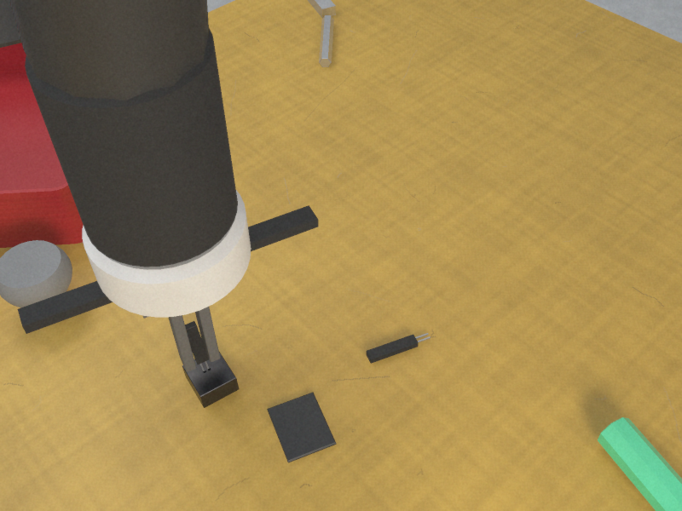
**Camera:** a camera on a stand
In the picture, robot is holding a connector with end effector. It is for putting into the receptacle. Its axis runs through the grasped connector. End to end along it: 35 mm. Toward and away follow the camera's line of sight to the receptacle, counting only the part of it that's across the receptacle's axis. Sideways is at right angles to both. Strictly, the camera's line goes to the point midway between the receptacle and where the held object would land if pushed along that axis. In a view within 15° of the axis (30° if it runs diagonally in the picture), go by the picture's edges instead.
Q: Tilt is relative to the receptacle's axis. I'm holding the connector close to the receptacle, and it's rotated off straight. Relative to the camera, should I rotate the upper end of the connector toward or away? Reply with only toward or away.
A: toward
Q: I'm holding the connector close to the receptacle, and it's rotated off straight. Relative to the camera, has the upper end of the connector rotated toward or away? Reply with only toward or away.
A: away
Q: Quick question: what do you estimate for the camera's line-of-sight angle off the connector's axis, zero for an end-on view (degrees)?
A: 38.4°
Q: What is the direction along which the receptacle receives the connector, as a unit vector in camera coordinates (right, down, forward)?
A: [0.03, 0.67, 0.74]
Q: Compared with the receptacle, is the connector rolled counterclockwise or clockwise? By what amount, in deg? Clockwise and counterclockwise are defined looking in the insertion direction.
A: Hard to tell from this view: somewhere between 27.0° clockwise and 17.0° counterclockwise. A closer look or another angle would help.
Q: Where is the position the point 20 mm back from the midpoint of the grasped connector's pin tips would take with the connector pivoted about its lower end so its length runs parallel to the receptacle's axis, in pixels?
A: (198, 346)
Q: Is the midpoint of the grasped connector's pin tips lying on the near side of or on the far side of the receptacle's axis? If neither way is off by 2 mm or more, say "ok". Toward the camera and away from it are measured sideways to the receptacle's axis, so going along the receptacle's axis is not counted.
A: ok
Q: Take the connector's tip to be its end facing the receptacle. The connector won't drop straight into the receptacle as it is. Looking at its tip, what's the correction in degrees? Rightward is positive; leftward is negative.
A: -2.4°
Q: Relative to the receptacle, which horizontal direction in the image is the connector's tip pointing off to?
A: Right
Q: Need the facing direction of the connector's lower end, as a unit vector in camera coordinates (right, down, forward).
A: [0.09, 0.69, 0.71]
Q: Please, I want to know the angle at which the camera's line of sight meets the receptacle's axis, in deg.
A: 35.2°
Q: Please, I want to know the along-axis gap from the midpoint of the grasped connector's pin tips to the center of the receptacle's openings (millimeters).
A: 1 mm
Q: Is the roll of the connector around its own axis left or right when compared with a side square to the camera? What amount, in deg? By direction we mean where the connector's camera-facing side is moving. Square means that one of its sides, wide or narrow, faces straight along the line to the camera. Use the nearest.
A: Can't tell exactly from this view: probably between 18.0° left and 26.0° right. A closer look or another angle would help.
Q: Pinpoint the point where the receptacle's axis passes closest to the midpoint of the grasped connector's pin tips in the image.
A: (206, 368)
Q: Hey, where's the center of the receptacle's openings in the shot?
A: (207, 370)
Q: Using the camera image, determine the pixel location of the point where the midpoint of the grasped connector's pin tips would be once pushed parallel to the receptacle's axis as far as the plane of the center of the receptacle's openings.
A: (206, 370)
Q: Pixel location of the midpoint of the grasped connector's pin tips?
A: (205, 369)
